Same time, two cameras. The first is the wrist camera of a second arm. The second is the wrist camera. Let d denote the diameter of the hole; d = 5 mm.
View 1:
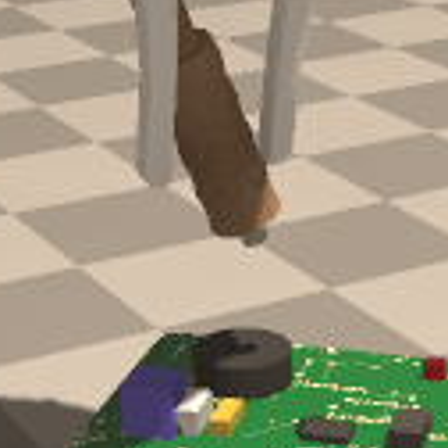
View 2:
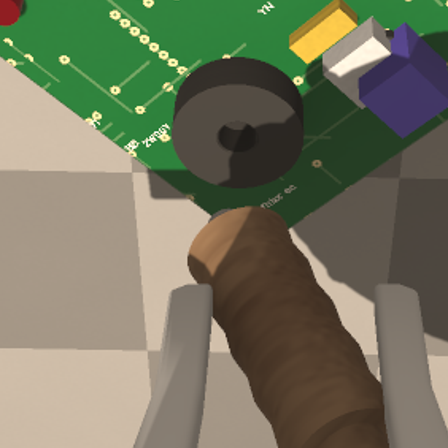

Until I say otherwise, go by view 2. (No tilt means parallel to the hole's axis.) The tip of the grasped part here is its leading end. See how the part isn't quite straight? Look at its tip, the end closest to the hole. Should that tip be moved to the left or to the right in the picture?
Right
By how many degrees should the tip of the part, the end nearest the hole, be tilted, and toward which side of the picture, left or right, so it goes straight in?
22° to the right
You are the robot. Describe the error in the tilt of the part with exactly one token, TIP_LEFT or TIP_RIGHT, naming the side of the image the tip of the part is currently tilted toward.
TIP_LEFT
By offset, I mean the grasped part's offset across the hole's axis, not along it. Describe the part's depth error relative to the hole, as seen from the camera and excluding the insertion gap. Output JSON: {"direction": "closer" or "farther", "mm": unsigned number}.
{"direction": "closer", "mm": 3.9}
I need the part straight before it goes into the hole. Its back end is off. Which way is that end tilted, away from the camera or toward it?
Toward the camera.
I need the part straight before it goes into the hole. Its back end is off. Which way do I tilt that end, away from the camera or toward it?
Away from the camera.
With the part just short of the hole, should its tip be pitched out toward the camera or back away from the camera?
Out toward the camera
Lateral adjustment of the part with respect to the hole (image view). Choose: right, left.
Right
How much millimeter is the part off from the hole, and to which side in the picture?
1.1 mm to the left
